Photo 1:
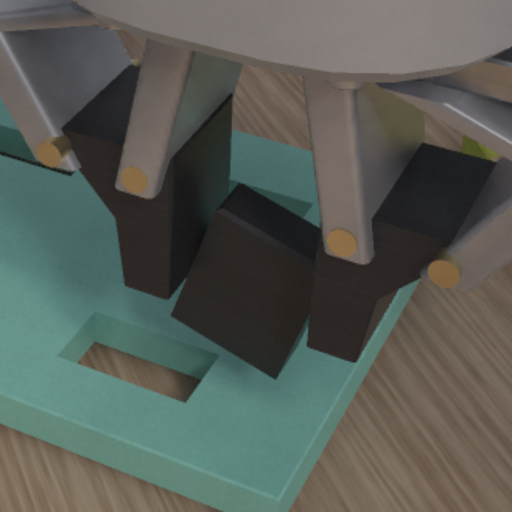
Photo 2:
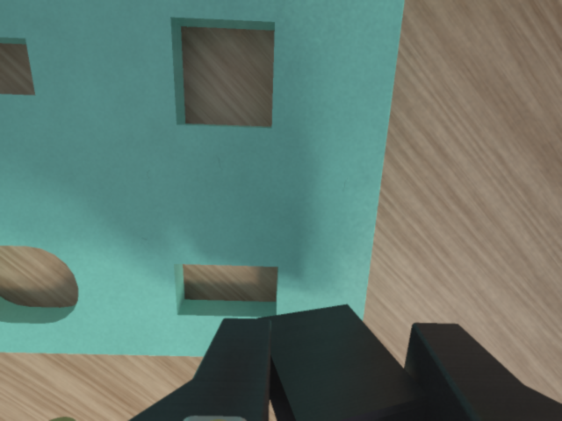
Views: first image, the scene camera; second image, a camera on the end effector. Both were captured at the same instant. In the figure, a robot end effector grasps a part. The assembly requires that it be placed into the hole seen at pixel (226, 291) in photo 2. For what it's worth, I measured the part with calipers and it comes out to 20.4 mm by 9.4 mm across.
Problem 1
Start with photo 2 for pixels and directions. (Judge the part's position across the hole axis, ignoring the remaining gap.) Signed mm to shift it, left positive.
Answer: 18 mm
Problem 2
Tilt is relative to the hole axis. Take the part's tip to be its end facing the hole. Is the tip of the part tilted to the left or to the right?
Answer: The tip is tilted to the left.
